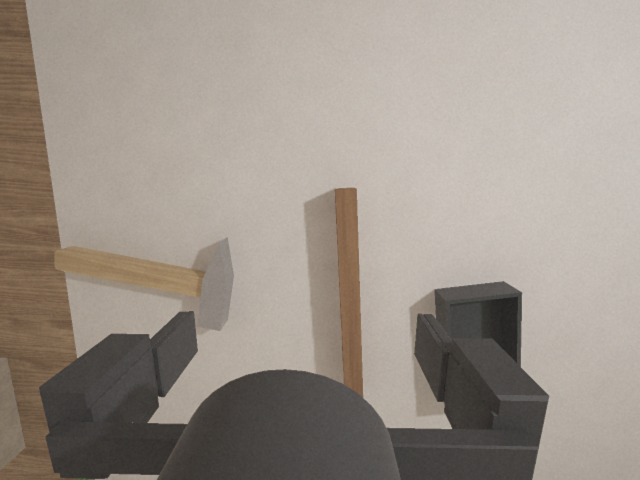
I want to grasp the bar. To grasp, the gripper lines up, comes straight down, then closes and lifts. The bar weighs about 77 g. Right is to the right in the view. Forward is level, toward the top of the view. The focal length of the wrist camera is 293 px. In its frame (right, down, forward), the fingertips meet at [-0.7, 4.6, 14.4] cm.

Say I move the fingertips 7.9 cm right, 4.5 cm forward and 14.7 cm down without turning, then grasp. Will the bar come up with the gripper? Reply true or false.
false

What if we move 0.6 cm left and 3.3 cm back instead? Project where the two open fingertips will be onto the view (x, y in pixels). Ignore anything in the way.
[191, 388] and [399, 391]

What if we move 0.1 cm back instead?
[196, 332] and [415, 335]

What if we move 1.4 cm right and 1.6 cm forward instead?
[222, 301] and [448, 304]

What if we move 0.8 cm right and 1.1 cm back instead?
[213, 352] and [429, 355]
